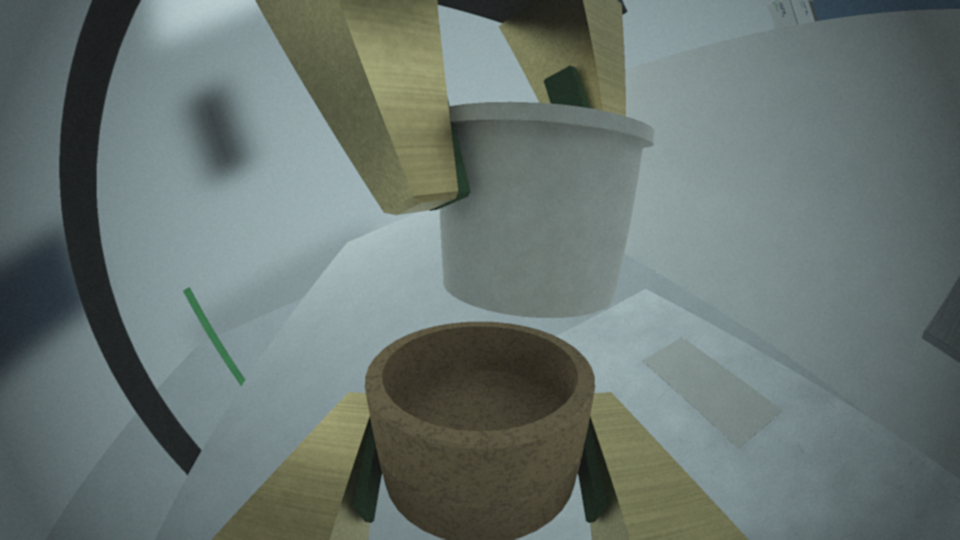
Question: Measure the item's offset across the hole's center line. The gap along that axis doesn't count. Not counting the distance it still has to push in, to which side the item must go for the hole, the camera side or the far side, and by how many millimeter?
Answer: To the camera side, 6.5 mm.

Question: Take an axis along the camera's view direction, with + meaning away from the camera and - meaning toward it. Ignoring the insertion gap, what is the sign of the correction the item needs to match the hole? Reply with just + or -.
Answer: -

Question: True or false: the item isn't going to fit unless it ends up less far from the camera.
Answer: True

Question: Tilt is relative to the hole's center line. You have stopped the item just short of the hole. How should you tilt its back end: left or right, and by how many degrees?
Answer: Left, 3°

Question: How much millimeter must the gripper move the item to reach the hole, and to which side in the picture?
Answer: 7.6 mm to the left

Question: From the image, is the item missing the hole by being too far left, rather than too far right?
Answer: No

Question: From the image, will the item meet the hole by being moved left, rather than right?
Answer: Yes
